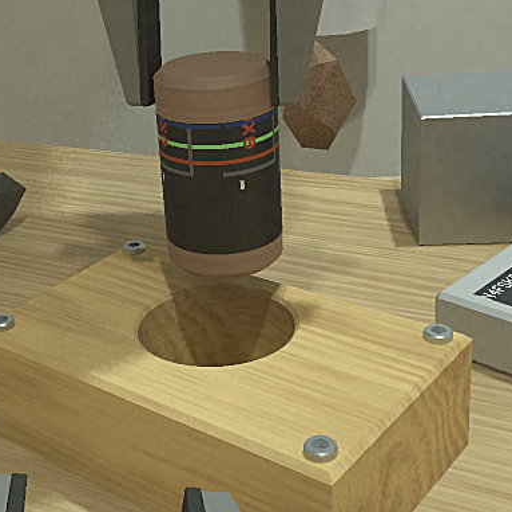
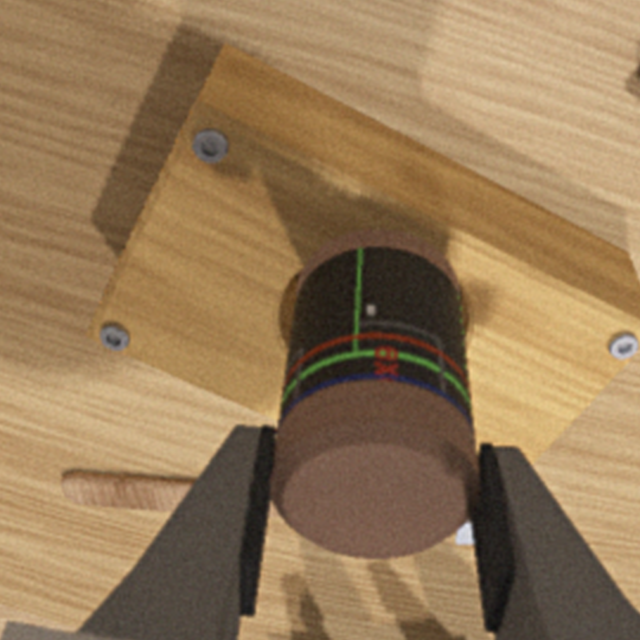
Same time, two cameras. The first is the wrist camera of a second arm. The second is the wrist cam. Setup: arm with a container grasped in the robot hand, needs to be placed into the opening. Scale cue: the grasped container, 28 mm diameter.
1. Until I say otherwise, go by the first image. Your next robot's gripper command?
Shift the container 3.5 mm left and 15.2 mm toward the camera. Then guide it straight in.
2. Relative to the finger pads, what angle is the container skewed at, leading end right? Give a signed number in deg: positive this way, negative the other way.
0
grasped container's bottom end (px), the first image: (225, 256)
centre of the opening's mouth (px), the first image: (215, 322)
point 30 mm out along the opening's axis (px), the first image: (207, 203)
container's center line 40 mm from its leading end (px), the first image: (215, 98)
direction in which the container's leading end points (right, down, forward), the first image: [0.09, 0.92, 0.37]
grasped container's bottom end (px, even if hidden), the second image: (378, 290)
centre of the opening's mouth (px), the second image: (373, 326)
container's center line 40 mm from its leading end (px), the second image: (375, 461)
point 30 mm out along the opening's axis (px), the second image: (370, 438)
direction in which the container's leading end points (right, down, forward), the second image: [-0.01, -0.49, 0.87]
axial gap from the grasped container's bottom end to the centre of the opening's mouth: 9.5 mm
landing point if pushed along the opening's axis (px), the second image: (379, 259)
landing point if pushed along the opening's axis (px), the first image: (227, 291)
